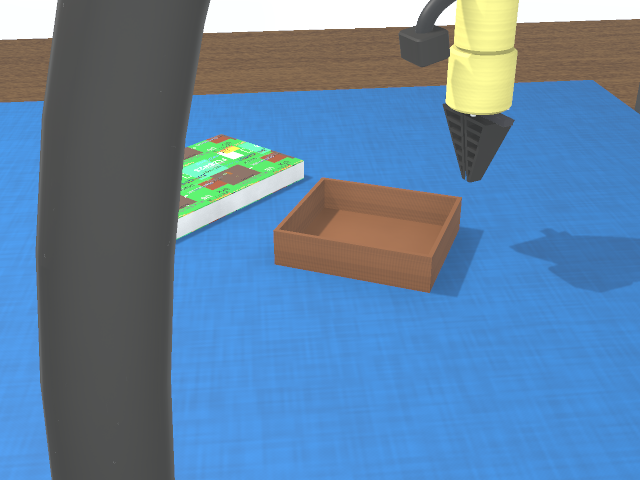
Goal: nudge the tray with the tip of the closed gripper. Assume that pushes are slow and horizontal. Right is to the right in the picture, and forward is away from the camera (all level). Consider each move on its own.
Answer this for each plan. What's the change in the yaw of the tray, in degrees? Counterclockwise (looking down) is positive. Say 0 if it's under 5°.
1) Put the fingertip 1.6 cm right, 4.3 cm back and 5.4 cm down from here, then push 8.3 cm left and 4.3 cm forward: 11
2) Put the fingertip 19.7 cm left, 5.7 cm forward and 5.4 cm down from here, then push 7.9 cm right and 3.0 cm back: -9
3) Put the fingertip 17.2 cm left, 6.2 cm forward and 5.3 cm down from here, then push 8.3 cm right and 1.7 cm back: -28
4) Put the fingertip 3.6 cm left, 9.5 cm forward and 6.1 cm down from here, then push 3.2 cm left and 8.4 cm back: -18
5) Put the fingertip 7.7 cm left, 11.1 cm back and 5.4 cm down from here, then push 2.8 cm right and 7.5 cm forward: 26
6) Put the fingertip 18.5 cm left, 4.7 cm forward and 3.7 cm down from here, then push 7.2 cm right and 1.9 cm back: -12
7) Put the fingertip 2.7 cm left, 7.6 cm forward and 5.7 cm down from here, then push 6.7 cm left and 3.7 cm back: 16
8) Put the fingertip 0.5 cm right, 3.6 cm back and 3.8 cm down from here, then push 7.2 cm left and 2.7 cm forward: 0
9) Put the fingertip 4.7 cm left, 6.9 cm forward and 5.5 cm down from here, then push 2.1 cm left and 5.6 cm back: -16
